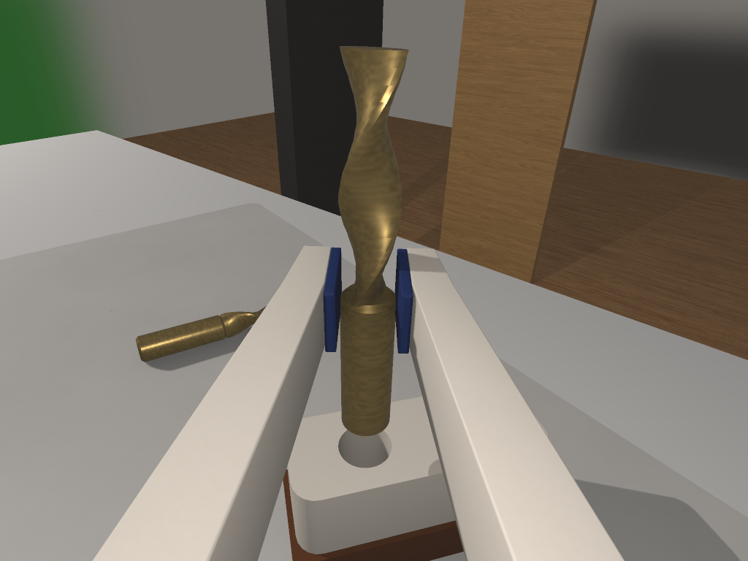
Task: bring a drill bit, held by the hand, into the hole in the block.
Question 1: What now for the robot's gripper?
Shift the drill bit 4 mm further from the camera. Then guide it straight in.
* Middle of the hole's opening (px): (365, 445)
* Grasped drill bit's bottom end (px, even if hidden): (365, 420)
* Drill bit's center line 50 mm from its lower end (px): (369, 253)
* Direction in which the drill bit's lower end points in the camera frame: [-0.02, 0.86, 0.50]
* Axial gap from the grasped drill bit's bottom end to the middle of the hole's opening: 14 mm
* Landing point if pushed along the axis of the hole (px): (364, 456)
